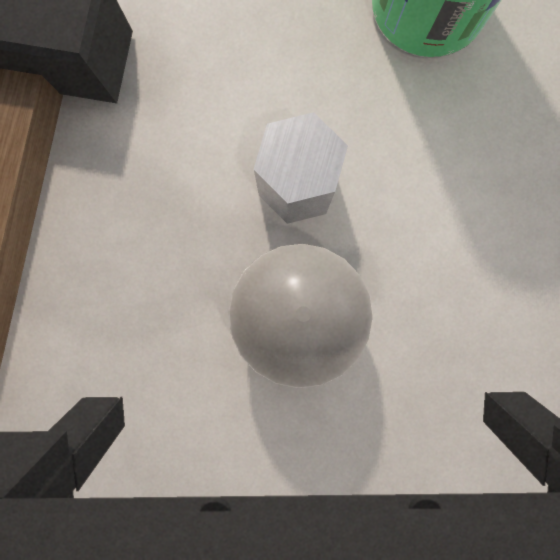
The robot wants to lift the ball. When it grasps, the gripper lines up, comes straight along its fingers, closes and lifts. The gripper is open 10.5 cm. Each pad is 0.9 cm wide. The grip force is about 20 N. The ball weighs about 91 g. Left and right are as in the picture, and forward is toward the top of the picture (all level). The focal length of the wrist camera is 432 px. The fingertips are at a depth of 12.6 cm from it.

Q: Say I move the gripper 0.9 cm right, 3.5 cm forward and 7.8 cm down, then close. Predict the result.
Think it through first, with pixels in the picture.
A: Open fingertips: (204, 301) and (423, 298)
Their height above the table: 2.9 cm
Way in: clear.
The fingers overlap it by 3.9 cm from their tips.
Width at the pads: 6.5 cm
Once gripped, the pads press on it head-on.
Weight: about 91 g
Center of mass: (300, 314)
The pads can hold that.
Answer: It's held firmly, and lifts cleanly.
